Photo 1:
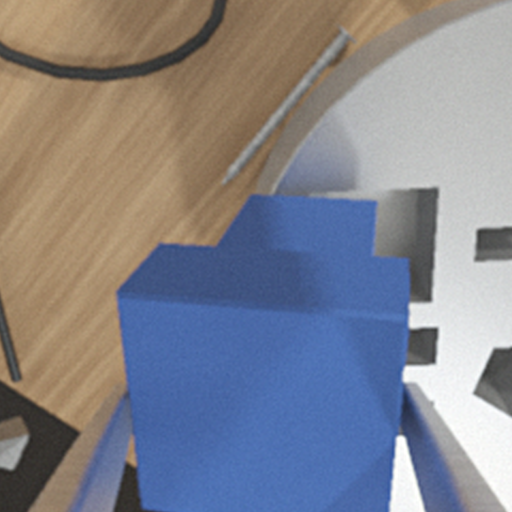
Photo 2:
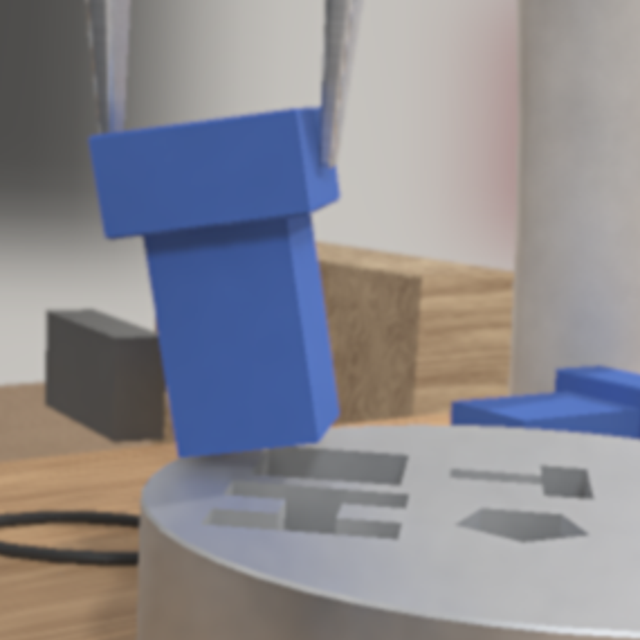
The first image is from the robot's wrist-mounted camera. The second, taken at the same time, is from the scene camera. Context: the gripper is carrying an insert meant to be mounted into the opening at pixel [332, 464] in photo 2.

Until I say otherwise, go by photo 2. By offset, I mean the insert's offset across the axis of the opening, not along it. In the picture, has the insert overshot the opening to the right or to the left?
It has overshot to the left.
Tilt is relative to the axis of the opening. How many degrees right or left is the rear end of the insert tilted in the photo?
11.0° left.
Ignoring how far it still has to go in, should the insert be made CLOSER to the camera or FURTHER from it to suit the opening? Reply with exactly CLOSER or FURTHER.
CLOSER
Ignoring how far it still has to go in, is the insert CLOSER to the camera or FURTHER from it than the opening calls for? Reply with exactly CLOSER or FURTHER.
FURTHER
